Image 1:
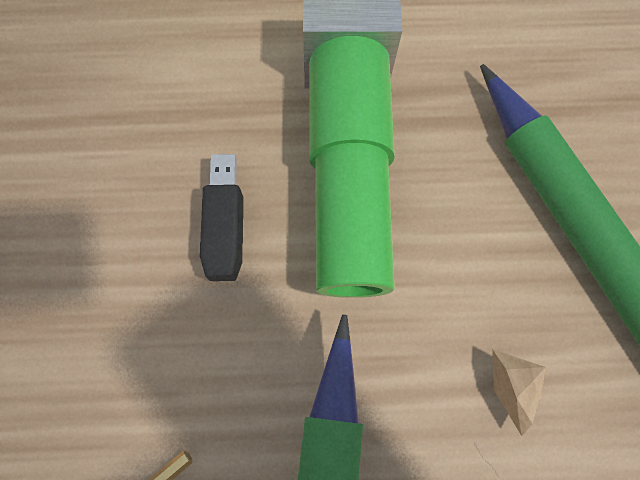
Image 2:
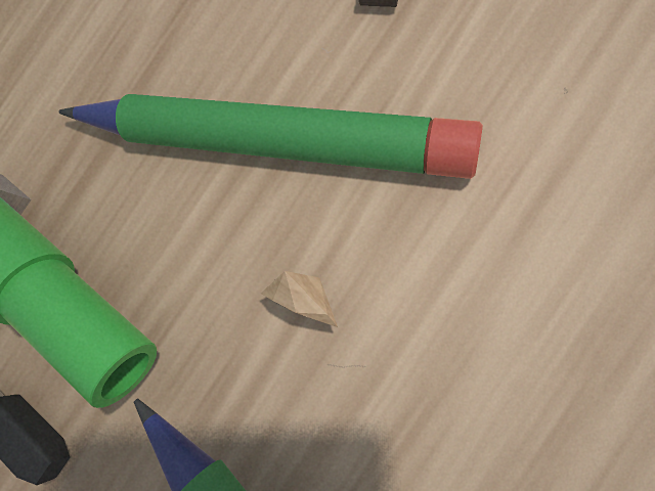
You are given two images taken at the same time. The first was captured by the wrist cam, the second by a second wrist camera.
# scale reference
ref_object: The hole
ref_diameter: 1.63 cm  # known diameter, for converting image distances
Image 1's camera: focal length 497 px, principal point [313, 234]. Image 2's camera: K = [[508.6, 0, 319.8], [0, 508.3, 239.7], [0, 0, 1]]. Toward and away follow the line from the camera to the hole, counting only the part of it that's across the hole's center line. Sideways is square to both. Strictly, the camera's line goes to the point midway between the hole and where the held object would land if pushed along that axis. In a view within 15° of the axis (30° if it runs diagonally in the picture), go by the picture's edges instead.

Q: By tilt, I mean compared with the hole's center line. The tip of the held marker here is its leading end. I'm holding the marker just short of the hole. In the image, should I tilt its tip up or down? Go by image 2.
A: Down

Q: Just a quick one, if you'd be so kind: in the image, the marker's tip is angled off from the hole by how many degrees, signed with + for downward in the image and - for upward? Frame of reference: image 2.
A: -8°

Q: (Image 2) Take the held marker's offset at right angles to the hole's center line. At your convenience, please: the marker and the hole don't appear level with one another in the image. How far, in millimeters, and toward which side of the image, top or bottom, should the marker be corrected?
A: Toward the top, 2.8 mm

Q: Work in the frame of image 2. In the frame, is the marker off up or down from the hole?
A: down
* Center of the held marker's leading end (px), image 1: [344, 315]
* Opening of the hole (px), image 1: [355, 291]
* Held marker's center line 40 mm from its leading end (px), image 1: [329, 465]
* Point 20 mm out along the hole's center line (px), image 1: [356, 361]
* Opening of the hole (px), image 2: [126, 375]
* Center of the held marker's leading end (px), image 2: [136, 400]
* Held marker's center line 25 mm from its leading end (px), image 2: [189, 470]
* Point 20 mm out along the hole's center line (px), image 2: [174, 421]
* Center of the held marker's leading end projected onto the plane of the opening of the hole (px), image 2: [119, 384]
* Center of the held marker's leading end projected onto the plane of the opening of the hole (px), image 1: [344, 291]

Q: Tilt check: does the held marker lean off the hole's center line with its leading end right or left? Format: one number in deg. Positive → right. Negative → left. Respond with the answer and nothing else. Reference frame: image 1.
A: 7

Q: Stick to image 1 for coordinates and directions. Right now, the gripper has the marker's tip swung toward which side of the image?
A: Right
